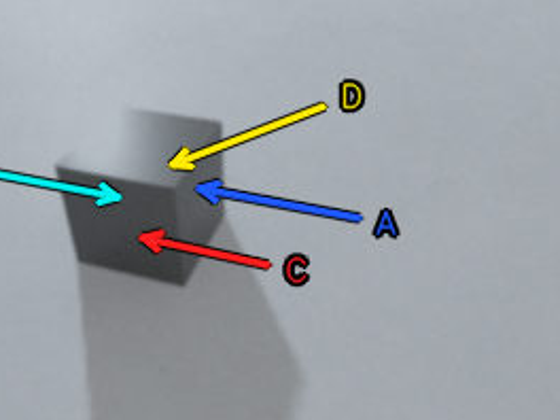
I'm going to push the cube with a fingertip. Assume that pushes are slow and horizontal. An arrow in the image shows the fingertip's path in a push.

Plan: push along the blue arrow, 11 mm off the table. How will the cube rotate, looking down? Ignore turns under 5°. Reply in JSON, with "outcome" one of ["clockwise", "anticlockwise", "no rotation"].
{"outcome": "anticlockwise"}
